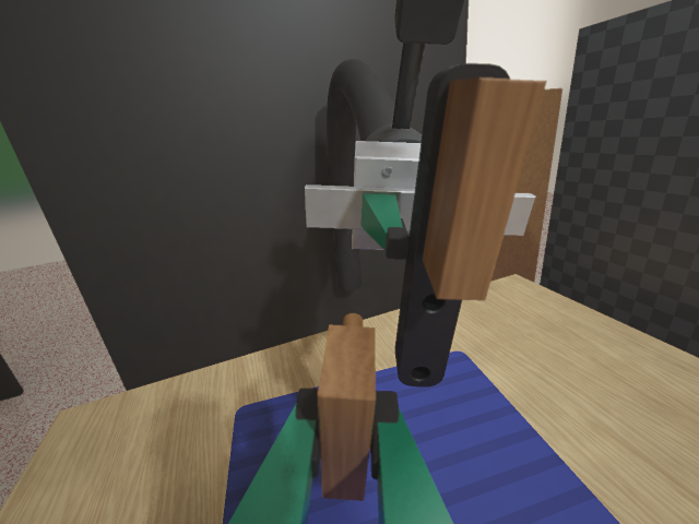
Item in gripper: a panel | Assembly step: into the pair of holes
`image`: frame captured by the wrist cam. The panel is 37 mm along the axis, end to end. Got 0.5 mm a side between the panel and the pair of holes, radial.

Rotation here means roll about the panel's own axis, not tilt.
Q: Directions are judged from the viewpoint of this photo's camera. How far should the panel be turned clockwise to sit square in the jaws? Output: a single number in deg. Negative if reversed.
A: 0
